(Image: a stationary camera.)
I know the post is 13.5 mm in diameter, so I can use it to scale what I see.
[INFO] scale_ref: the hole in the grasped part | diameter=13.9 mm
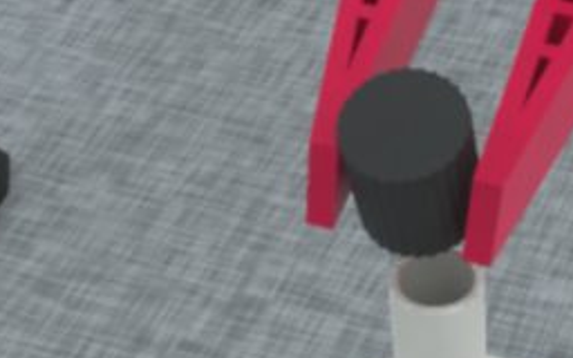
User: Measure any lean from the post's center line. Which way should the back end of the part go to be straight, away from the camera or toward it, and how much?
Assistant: Away from the camera, 17 degrees.
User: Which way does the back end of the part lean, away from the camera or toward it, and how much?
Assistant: Toward the camera, 17 degrees.
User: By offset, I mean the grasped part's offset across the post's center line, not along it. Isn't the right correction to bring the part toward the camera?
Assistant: Yes
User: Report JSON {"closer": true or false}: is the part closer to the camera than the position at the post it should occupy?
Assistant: {"closer": false}
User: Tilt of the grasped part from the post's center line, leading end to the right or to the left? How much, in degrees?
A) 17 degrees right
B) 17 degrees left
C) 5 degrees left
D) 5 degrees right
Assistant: D
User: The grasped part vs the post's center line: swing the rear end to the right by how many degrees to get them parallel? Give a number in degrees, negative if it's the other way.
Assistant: 5
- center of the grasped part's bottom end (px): (421, 202)
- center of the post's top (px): (436, 278)
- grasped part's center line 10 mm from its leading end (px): (412, 163)
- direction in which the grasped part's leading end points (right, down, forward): [0.17, 0.43, 0.89]
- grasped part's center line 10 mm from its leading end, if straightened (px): (418, 145)
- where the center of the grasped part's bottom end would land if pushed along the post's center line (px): (424, 257)
